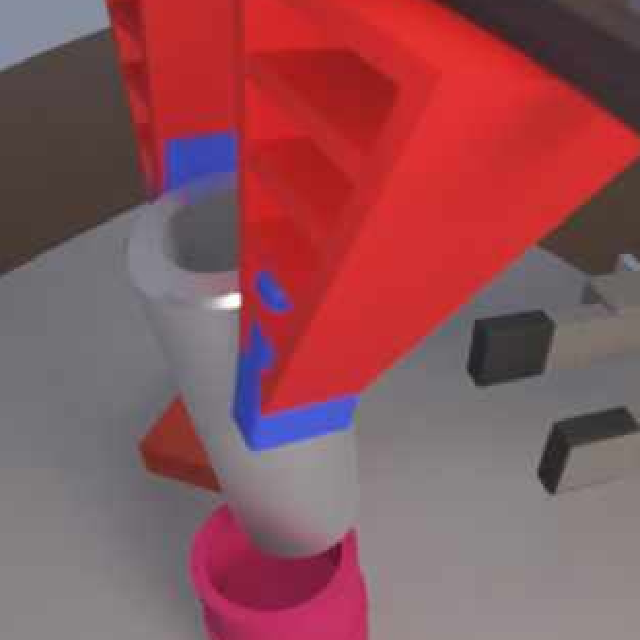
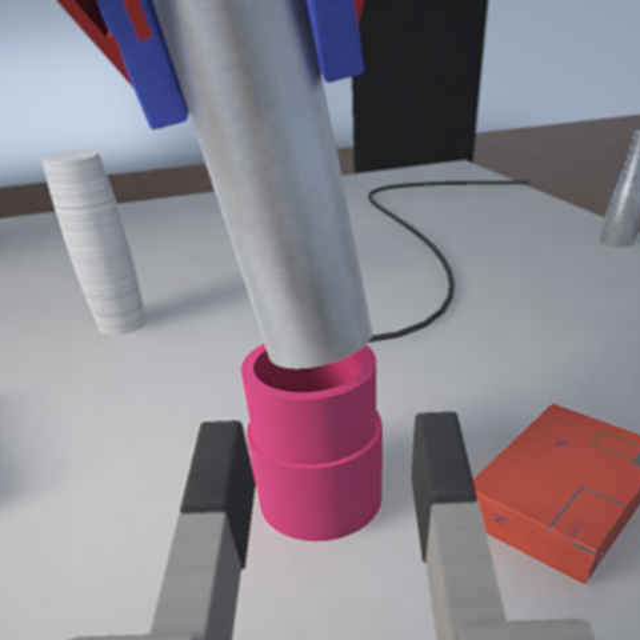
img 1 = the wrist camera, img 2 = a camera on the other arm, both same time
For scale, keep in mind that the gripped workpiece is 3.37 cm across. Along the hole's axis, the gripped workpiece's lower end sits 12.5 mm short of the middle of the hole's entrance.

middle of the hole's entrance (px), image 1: [272, 551]
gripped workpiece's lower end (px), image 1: [295, 499]
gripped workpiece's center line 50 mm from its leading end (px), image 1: [267, 387]
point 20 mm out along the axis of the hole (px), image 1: [261, 507]
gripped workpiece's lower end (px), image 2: [320, 342]
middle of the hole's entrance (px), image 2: [308, 362]
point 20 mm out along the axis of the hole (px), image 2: [303, 307]
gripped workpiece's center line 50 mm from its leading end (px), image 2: [274, 168]
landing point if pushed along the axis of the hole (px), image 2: [322, 376]
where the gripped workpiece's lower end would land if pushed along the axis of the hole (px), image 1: [300, 527]
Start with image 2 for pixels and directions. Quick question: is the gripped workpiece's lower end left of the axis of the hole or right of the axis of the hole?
right
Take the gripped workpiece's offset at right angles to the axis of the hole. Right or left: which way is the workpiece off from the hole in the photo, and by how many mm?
Right, 4.3 mm
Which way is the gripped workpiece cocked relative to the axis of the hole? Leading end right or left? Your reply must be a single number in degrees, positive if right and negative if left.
+10
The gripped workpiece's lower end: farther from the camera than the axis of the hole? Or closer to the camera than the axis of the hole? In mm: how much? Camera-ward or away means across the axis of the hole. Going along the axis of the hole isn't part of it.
closer, 10.0 mm
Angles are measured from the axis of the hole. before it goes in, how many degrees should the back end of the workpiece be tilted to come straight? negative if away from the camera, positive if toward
+4°
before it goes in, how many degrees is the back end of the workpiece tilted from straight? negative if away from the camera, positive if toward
-4°
